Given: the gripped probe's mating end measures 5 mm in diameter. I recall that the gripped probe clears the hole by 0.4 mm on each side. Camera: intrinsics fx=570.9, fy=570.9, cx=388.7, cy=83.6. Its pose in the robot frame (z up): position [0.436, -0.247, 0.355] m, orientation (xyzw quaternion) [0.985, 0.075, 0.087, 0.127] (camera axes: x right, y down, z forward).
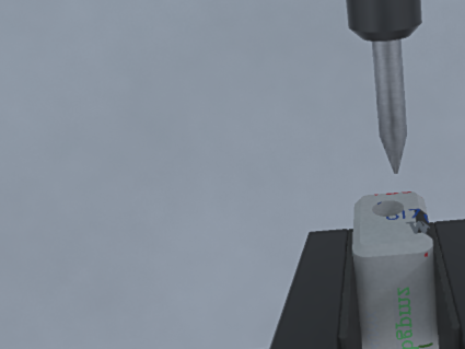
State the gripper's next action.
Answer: Move the gripped probe 1.9 mm to the left. Then push it straight in.
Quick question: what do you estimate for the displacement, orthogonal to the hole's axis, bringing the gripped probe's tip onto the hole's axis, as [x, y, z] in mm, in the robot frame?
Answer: [-1.9, -0.5, -0.2]
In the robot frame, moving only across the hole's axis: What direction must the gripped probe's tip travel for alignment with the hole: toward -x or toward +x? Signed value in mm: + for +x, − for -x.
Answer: -1.9
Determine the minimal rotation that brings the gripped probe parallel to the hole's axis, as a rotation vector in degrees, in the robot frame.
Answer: [0, 0, 0]
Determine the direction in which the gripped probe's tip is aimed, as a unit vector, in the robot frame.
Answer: [0.24, -0.97, -0.01]
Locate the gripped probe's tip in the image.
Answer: (396, 173)
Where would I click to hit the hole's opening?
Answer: (388, 208)
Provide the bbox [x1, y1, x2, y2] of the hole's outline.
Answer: [372, 200, 403, 216]
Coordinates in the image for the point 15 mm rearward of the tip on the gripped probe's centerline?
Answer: (390, 94)
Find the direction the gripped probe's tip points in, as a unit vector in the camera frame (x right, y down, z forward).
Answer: [0.07, 0.96, 0.29]
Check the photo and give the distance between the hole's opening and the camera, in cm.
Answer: 10.8 cm
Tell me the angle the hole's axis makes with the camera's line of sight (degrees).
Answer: 61 degrees
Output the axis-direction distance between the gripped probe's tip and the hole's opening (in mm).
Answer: 6.9 mm
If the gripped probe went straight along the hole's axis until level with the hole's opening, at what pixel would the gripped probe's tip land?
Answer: (398, 207)
